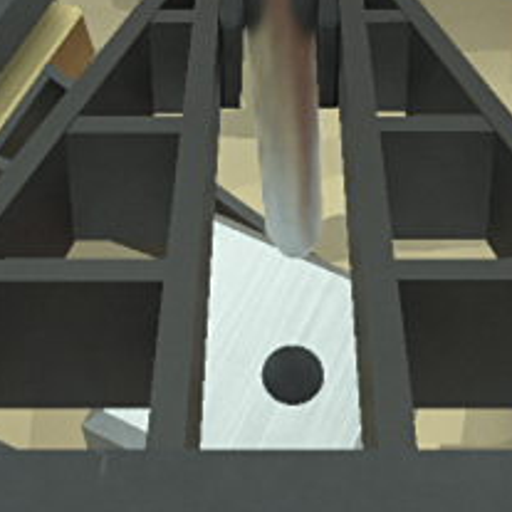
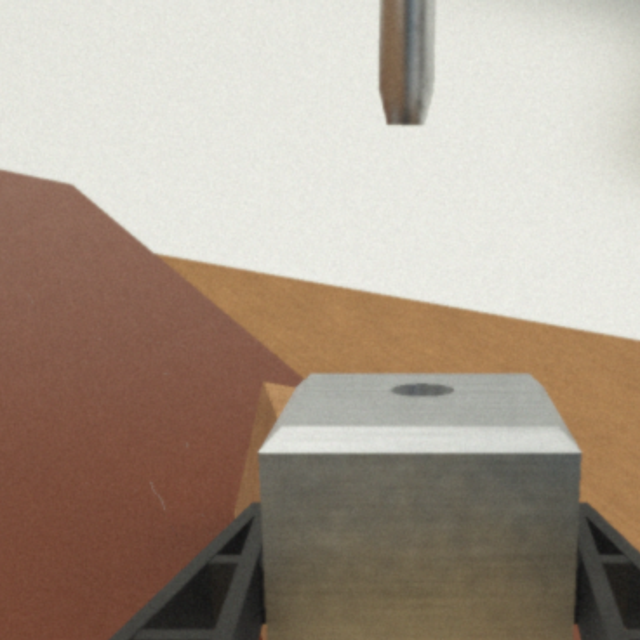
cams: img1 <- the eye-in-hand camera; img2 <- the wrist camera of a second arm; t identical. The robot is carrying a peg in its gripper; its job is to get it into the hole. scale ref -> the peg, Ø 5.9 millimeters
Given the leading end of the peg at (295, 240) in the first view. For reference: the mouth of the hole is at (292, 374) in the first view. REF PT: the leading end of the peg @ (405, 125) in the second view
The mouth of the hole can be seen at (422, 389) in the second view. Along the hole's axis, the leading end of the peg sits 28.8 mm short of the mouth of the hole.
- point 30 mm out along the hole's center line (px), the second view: (422, 113)
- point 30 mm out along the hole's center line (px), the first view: (294, 251)
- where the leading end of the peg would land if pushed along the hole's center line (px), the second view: (406, 391)

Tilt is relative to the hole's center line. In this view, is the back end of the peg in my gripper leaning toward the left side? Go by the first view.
Yes

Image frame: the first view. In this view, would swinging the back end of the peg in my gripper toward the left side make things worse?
Yes
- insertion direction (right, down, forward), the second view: [0.00, 0.96, 0.29]
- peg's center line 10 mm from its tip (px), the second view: (407, 23)

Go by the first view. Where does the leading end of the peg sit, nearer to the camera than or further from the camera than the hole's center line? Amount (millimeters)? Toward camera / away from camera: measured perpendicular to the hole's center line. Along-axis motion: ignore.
1.9 mm further
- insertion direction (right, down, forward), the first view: [0.01, 0.66, 0.75]
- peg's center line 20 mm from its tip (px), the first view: (288, 135)
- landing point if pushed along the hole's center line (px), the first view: (293, 359)
